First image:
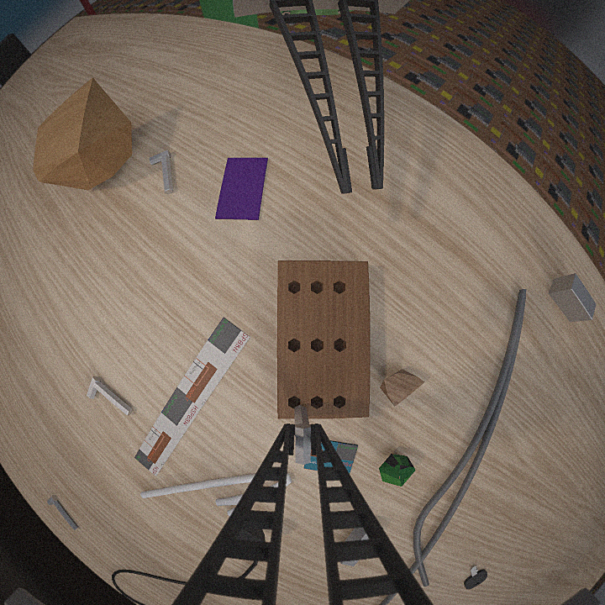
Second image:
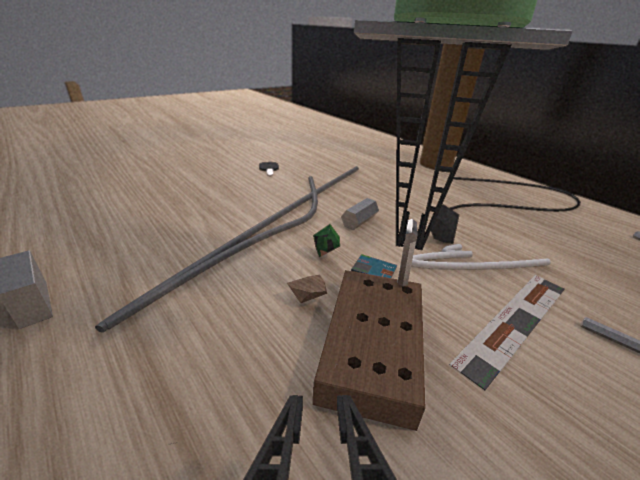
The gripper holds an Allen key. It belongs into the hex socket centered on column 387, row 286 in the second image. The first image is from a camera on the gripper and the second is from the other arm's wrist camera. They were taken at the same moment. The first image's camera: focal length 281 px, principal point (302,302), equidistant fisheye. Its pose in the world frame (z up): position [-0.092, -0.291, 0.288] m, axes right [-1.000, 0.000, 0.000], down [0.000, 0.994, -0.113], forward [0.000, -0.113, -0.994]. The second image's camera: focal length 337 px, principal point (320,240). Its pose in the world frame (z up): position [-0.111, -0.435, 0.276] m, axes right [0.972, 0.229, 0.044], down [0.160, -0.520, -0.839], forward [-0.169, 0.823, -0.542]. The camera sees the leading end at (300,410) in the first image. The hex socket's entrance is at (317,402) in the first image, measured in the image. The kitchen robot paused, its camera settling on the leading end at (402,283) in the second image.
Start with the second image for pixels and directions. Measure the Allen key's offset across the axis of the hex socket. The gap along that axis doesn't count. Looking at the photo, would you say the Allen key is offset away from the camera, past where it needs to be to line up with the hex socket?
Yes

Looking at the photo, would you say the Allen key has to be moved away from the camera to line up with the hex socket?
No

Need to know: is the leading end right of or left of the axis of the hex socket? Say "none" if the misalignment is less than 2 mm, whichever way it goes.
Right

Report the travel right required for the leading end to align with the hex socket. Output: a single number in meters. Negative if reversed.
-0.0092

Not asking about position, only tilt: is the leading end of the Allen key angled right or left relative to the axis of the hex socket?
Right

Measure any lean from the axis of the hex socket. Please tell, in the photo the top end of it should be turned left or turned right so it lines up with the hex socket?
right
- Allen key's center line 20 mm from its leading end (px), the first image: (301,421)
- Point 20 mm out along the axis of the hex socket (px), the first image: (319,411)
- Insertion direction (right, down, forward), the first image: [0.00, 0.11, 0.99]
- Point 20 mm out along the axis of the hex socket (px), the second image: (392,262)
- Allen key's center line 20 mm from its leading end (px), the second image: (406,259)
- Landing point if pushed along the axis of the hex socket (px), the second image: (402,284)
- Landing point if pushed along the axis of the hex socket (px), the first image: (300,410)
